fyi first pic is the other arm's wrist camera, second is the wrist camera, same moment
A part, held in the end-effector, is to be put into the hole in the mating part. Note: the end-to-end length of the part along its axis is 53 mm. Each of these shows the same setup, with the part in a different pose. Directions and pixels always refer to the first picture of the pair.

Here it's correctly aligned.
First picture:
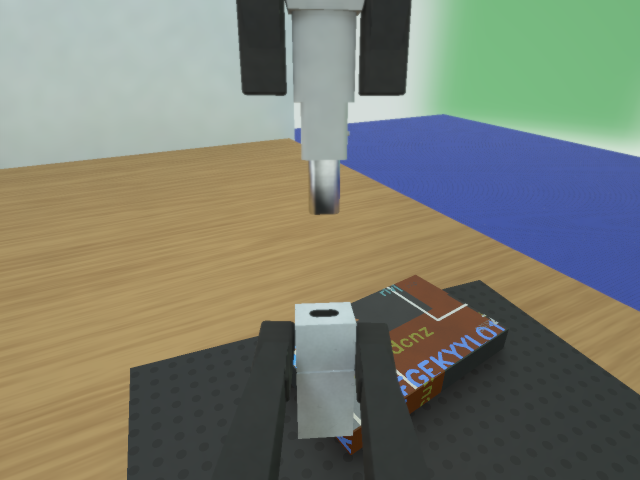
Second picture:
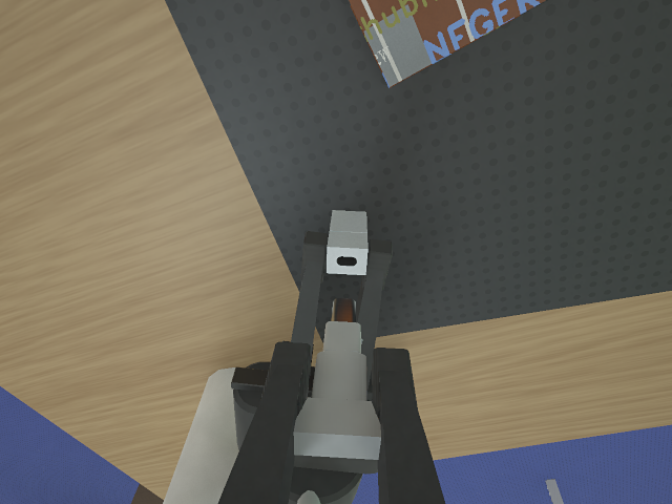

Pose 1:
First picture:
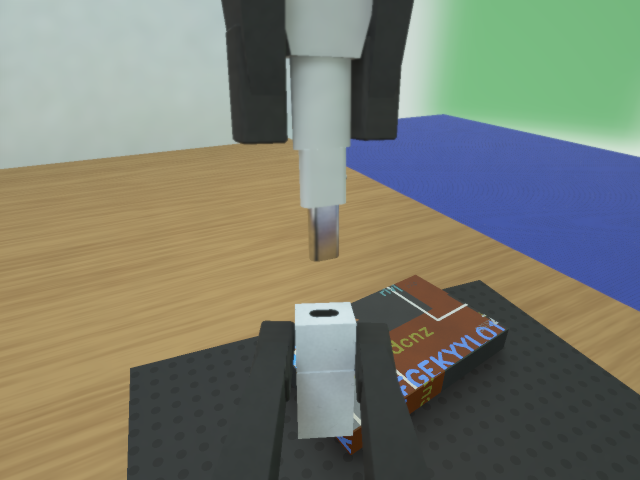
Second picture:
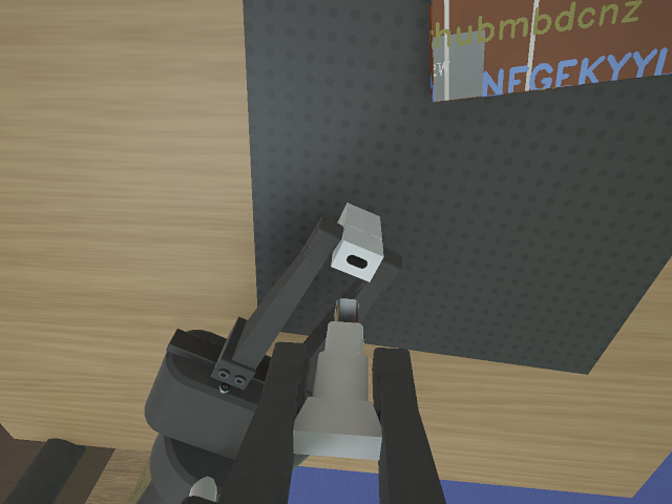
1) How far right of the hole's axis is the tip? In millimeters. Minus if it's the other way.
0.0
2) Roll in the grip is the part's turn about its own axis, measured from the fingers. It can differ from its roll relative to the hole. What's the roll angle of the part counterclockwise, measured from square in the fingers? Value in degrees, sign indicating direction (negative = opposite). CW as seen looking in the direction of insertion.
0
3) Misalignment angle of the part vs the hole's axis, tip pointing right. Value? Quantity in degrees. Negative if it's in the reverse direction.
1
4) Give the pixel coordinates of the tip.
(324, 257)
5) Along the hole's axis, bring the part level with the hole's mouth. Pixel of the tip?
(324, 325)
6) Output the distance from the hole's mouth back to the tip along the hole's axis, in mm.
18.2 mm

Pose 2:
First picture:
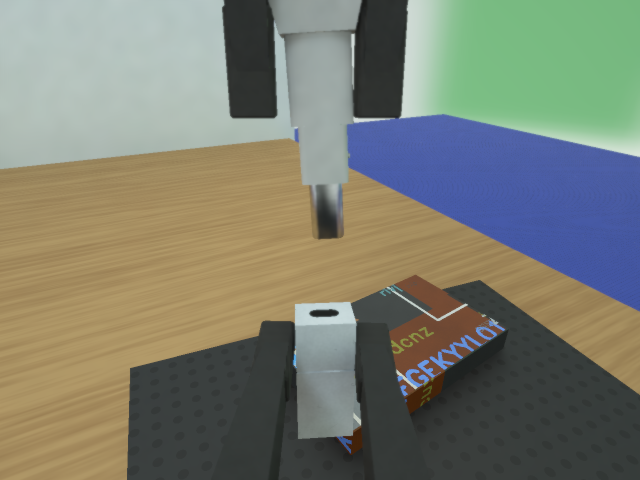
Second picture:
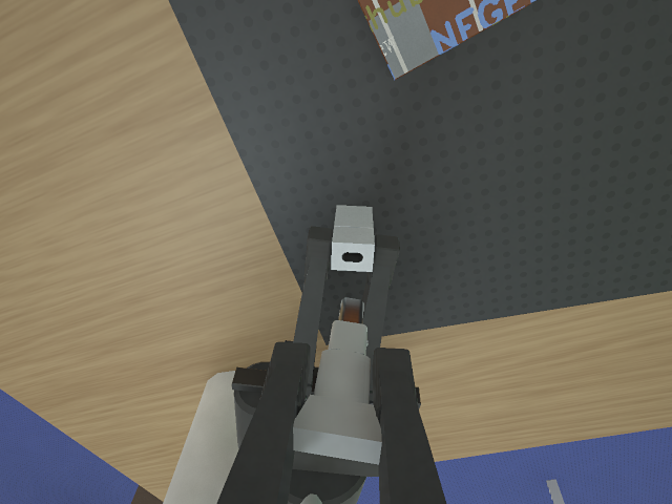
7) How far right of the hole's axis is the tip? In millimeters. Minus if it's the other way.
1.0
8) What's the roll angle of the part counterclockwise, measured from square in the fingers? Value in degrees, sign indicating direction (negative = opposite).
-5
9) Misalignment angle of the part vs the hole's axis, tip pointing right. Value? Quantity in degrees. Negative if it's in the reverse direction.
3
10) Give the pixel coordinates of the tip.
(328, 236)
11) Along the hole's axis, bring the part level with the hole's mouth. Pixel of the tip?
(327, 321)
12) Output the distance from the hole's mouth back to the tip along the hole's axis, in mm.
22.8 mm
